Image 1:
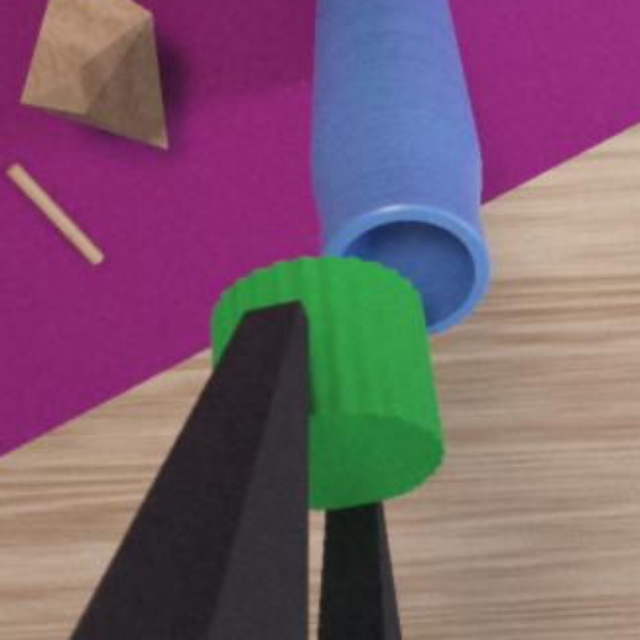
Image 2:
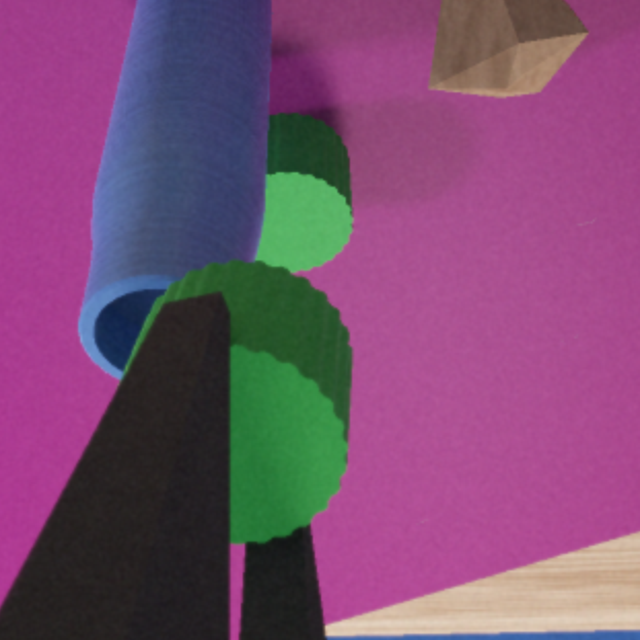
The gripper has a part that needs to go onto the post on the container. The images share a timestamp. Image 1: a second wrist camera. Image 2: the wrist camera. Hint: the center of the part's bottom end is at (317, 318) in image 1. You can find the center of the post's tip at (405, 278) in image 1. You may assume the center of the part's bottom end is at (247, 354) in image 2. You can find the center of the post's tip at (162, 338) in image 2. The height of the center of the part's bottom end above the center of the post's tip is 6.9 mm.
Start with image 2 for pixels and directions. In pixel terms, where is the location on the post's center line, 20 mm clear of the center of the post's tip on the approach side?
(151, 426)
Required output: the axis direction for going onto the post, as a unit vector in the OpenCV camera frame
[0.01, -0.71, 0.71]
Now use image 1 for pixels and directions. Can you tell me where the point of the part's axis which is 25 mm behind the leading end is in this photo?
(328, 450)
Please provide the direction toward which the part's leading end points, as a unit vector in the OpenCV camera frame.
[-0.10, -0.84, 0.54]
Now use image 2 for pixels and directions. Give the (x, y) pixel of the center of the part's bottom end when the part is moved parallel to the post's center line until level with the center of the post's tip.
(248, 326)
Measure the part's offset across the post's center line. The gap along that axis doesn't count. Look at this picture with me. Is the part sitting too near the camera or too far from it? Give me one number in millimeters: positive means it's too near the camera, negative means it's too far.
+5.1 mm
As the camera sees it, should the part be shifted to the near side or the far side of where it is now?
the far side
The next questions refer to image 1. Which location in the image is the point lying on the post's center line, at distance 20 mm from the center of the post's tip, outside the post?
(411, 354)
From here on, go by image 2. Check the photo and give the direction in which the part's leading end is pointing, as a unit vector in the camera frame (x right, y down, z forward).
[0.08, -0.47, 0.88]
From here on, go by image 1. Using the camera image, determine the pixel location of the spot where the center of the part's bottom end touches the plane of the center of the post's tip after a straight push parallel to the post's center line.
(318, 293)
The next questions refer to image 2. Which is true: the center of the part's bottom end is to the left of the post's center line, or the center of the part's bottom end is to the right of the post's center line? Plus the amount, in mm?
Right, 14.9 mm
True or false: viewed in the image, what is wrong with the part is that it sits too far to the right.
True
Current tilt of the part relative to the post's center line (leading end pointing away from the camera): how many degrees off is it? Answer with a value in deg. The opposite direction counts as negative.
16
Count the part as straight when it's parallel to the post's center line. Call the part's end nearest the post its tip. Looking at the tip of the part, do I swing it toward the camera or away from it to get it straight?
Toward
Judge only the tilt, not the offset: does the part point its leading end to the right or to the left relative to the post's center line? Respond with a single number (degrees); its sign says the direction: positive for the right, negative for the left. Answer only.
6
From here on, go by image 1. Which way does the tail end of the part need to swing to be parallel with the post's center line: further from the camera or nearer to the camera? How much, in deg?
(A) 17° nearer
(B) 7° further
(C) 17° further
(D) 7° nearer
A
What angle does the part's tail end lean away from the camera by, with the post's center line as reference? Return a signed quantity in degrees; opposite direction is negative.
17
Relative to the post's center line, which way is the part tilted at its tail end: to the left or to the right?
Right
